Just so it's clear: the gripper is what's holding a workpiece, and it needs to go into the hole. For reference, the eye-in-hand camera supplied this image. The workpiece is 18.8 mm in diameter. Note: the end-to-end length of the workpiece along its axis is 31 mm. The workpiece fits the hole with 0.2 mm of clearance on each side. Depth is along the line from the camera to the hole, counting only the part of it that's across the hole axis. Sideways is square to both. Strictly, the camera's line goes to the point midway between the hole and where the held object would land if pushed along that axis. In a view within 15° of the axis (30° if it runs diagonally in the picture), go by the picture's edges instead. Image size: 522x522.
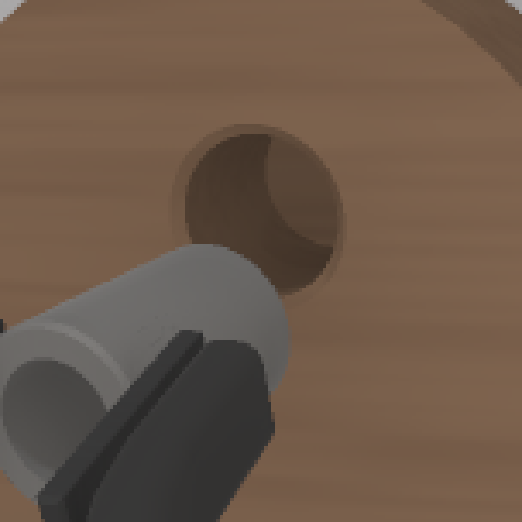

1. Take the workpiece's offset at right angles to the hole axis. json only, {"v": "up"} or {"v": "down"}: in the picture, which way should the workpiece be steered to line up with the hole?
{"v": "up"}
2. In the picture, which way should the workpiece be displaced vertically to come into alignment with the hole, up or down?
Up
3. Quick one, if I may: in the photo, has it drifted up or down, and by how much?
Down, 8 mm
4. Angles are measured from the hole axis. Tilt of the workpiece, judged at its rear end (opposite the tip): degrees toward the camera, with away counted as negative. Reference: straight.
-3°
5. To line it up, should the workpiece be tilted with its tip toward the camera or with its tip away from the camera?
Tilt it 3° with its tip away from the camera.
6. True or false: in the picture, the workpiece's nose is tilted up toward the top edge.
False
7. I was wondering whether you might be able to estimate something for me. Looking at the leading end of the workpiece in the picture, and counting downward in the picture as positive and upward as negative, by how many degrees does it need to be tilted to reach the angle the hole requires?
-2°
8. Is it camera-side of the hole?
No.
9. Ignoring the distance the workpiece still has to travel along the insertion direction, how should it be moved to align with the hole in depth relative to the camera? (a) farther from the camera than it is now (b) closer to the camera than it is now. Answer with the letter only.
b
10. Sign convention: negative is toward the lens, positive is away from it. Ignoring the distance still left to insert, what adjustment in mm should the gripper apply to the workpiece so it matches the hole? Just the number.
-6
